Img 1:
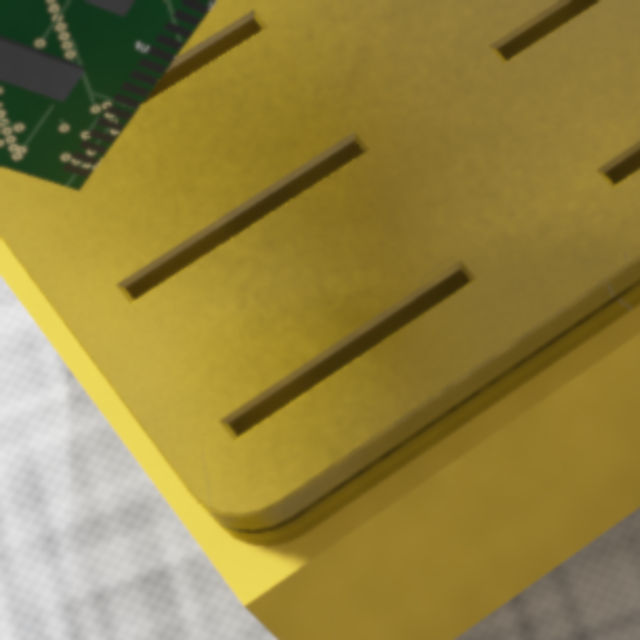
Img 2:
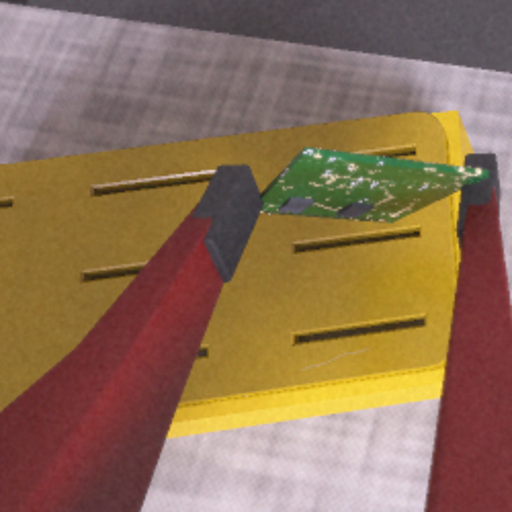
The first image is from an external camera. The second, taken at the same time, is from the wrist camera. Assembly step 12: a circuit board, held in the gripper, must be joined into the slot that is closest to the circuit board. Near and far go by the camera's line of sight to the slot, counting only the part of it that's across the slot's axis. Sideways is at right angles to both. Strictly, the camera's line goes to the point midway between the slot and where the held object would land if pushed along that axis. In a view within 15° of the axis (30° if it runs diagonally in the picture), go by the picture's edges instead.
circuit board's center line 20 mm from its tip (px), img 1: [8, 27]
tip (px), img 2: [323, 215]
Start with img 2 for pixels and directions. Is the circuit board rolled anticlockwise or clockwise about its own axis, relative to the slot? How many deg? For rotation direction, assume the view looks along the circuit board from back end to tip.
clockwise, 5 degrees
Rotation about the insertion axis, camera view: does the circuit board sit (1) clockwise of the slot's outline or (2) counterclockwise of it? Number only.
1
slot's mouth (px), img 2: [357, 239]
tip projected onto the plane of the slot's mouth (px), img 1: [239, 209]
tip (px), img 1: [154, 82]
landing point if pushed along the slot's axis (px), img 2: [356, 244]
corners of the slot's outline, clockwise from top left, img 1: [122, 285], [353, 137], [363, 149], [132, 298]
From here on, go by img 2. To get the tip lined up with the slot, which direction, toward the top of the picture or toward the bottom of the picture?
up
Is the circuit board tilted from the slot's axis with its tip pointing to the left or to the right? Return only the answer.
left
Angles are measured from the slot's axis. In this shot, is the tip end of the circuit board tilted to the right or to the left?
It's tilted to the left.
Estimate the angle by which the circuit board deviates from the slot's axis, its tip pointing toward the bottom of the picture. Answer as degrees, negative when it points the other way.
-5
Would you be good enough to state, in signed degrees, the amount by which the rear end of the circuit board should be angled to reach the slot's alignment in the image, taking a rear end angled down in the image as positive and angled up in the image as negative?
-5°
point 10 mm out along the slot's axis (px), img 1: [218, 177]
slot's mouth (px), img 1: [244, 216]
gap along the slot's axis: 30.2 mm
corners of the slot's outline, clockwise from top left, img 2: [293, 243], [419, 226], [419, 235], [293, 252]
